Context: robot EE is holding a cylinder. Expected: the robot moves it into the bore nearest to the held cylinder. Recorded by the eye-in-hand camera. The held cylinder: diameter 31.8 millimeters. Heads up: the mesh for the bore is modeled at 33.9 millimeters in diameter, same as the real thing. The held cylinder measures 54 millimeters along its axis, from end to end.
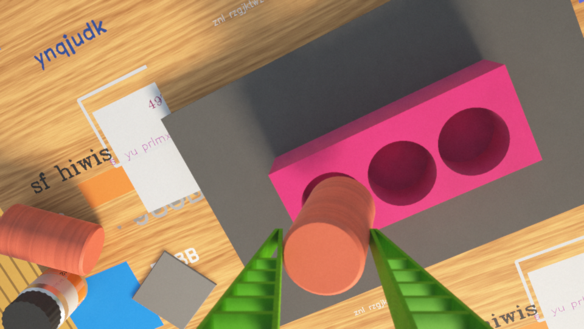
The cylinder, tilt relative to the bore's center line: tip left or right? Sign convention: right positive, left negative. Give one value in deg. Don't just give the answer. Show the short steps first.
Tip at [341, 207]
50 mm back along its center line: [323, 254]
If it were straight, that would be at [344, 255]
The difference has a component of 21.0 px left
At about 2.66 px/mm, that's 21.0 / 2.66 = 7.9 mm
Its tail end leans asin(7.9 / 50) = 9° that way, so its tip points right
Answer: 9
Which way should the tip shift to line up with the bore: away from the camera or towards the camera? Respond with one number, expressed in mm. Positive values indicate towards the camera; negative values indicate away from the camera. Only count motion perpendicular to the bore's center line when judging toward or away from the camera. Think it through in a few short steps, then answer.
Tip at [341, 207], bore at [334, 203]
Gap along the axis ≈ 18.8 mm
Pushed straight in, it lands at [340, 194]
Its miss has a component of 9.4 px towards the camera
Scale that way ≈ 1.86 px/mm
Offset = 9.4 / 1.86 = 5.1 mm
Answer: -5.1
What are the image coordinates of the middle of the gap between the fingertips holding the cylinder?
[325, 236]
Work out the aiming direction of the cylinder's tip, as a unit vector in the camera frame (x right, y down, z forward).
[0.23, -0.27, 0.93]
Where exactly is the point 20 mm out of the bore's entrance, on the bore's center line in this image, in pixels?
[334, 218]
